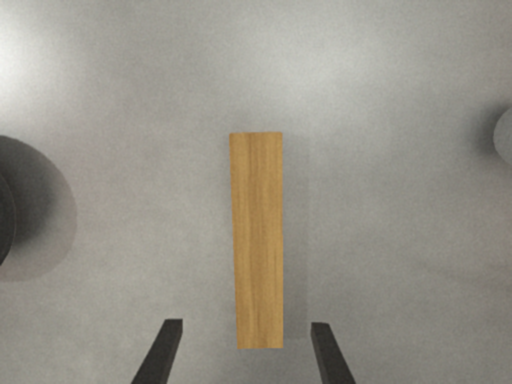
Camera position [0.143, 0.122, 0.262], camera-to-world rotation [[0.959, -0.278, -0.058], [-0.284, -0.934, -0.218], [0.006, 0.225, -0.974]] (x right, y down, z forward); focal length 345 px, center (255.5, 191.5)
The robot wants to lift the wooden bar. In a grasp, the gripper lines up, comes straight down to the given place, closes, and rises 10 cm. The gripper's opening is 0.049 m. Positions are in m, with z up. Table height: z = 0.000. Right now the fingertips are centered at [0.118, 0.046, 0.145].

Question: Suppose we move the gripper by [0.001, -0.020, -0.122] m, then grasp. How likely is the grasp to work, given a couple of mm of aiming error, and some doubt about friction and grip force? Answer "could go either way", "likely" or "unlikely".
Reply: unlikely

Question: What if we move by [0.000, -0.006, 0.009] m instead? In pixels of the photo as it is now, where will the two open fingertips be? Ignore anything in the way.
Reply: [183, 353] and [318, 357]
